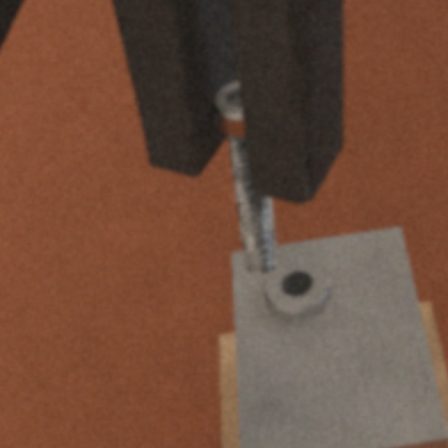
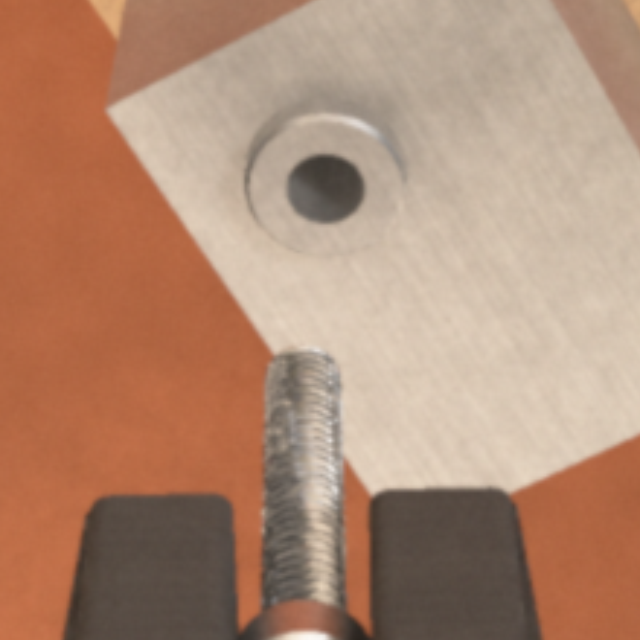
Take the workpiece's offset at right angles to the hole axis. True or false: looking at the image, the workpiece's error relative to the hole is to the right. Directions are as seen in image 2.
False
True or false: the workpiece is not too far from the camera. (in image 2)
False
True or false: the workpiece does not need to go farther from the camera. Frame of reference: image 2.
True
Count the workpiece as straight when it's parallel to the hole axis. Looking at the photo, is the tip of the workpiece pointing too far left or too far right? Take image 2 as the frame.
It's pointing too far left.
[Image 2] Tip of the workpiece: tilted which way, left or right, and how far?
2° to the left
